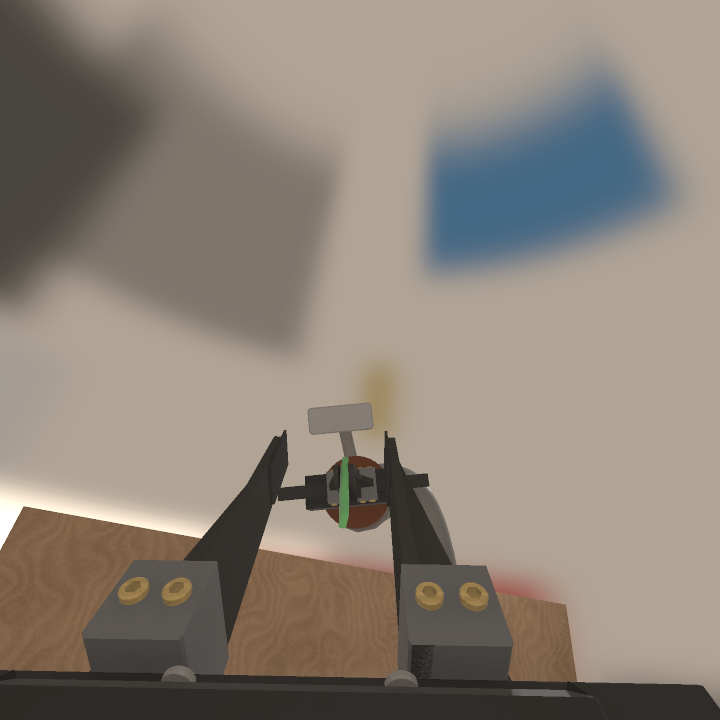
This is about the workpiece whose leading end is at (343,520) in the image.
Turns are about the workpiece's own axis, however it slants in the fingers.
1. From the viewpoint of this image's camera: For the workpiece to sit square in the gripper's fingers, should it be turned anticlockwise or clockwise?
Anticlockwise

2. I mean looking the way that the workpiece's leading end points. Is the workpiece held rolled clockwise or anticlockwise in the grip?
Anticlockwise

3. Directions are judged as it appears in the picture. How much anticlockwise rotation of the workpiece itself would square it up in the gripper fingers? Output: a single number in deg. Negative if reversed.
18

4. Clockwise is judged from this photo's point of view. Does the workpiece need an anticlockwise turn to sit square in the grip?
Yes
